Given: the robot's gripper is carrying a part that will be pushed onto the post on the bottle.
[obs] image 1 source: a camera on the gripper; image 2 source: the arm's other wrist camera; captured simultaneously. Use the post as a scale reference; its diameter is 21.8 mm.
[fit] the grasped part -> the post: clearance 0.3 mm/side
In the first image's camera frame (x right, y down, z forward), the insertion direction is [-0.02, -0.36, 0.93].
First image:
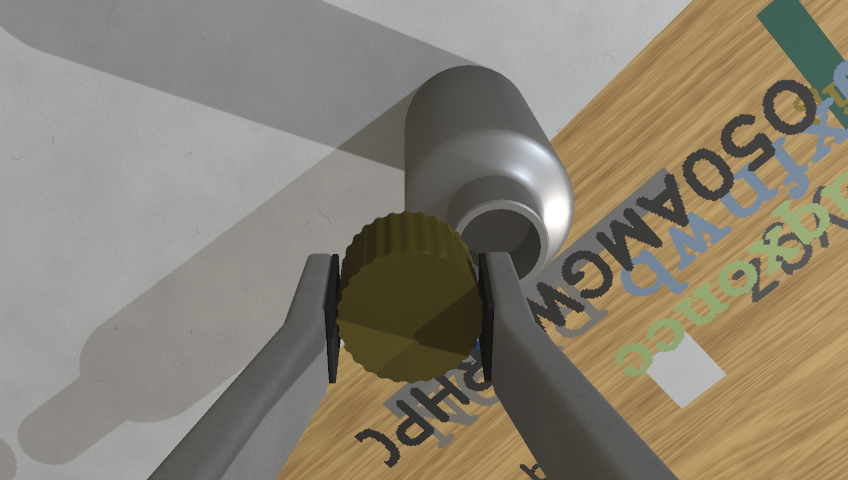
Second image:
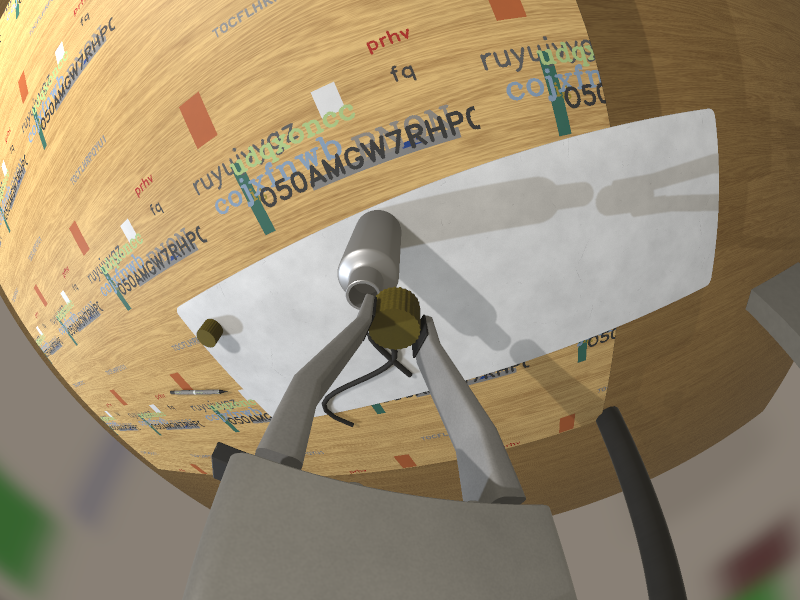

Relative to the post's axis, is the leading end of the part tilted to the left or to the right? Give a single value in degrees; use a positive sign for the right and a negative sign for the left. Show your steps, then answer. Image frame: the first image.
Leading end at [407, 273]
20 mm back along its center line: [410, 314]
If it were straight, that would be at [407, 314]
The difference has a component of 2.6 px to the right
At about 5.22 px/mm, that's 2.6 / 5.22 = 0.5 mm
Its back end leans asin(0.5 / 20) = 1° that way, so its leading end points to the left
=> -1
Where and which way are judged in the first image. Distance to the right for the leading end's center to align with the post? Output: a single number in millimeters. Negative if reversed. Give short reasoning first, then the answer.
Leading end at [407, 273], post at [499, 248]
Gap along the axis ≈ 4.6 mm
Pushed straight on, it lands at [407, 264]
Its miss has a component of 93.7 px to the left
Scale that way ≈ 4.61 px/mm
Offset = 93.7 / 4.61 = 20.3 mm
=> 20.3
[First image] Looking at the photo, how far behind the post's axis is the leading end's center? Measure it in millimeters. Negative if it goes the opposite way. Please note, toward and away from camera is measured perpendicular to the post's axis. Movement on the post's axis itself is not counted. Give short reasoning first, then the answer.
The first image: leading end at [407, 273], post at [499, 248]
The second image: leading end at [396, 307], post at [363, 296]
Let g be the gap along the axis, d the offset away from the first image's camera, and s the offset to the right in the first image
s ≈ -20.3 mm
In the first image it looks 0.2 mm out along the axis: 0.38 g + 0.91 d + 0.13 s = 0.2
In the second image it looks 2.1 mm out along the axis: 0.55 g - 0.83 d - 0.02 s = 2.1
Solving: g = 4.8 mm, d = 1.1 mm
=> 1.1
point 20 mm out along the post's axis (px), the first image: [509, 286]
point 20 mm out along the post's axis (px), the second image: [358, 316]
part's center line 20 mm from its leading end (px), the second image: [394, 328]
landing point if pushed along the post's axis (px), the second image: [396, 302]
